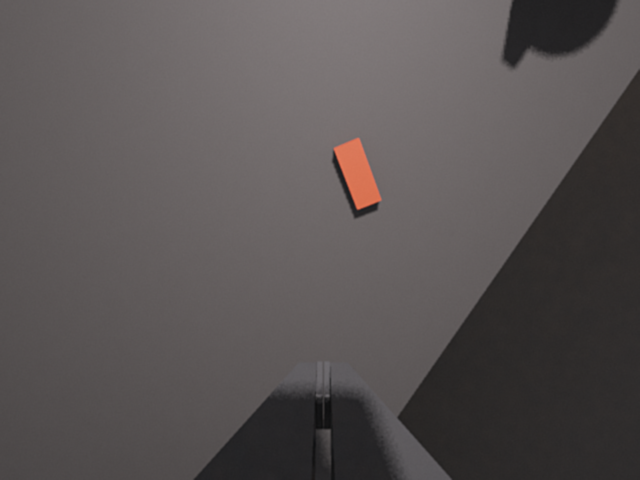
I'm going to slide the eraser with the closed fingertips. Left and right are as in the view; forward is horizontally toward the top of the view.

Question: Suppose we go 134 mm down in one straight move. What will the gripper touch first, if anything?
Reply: Nothing
